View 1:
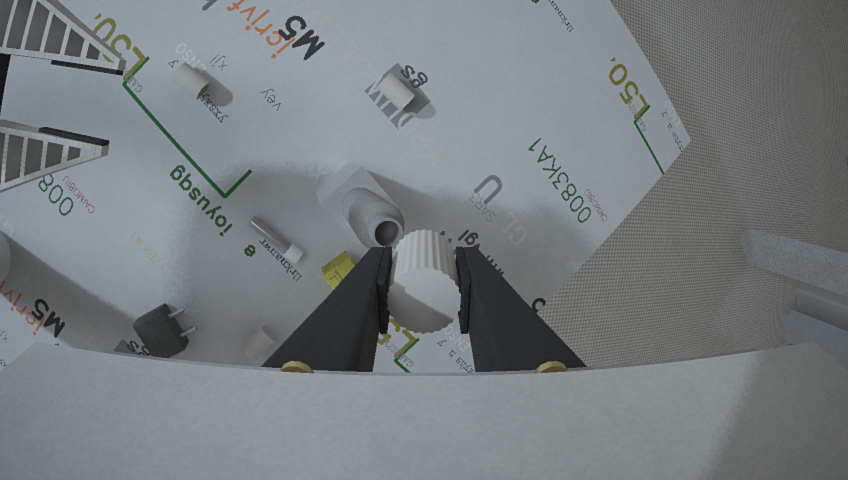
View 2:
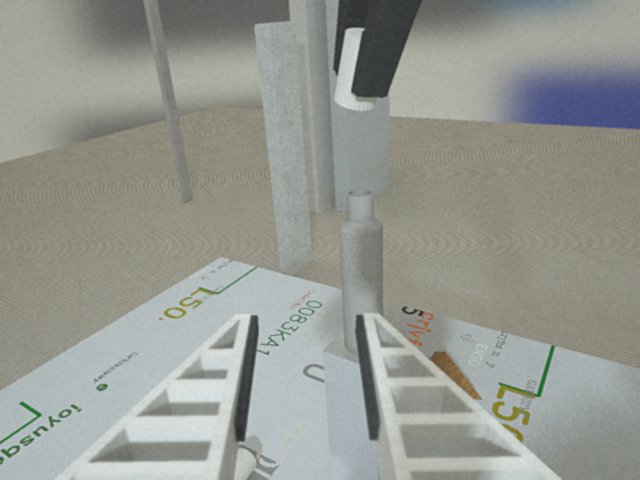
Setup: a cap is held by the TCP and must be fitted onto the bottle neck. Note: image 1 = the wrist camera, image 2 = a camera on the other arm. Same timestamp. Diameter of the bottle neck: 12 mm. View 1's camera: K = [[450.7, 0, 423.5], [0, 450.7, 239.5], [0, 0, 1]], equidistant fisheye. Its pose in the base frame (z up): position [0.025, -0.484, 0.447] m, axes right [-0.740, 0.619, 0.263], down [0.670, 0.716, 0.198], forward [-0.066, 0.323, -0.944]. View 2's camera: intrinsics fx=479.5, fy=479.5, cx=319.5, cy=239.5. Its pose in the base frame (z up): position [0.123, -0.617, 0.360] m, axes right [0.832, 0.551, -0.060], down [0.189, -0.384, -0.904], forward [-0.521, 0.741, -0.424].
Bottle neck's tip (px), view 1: (387, 233)
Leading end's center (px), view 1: (424, 258)
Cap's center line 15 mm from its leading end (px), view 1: (424, 280)
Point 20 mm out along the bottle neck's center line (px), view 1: (399, 245)
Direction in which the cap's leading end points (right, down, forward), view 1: [0.00, -0.34, 0.94]
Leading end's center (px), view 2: (354, 102)
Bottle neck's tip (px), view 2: (359, 192)
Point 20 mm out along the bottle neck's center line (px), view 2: (358, 148)
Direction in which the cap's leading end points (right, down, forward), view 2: [-0.15, 0.79, 0.60]
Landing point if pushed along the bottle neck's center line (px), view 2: (357, 190)
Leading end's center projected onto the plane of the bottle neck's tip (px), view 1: (396, 233)
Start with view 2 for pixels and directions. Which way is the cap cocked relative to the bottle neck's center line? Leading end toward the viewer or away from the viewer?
Away
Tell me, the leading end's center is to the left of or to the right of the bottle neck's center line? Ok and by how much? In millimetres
1.1 mm left
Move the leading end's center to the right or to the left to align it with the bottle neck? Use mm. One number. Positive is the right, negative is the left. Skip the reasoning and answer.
1.1
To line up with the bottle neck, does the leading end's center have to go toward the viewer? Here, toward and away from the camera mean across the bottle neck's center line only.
Yes
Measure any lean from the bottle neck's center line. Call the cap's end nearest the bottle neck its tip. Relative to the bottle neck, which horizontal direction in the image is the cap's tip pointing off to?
Left
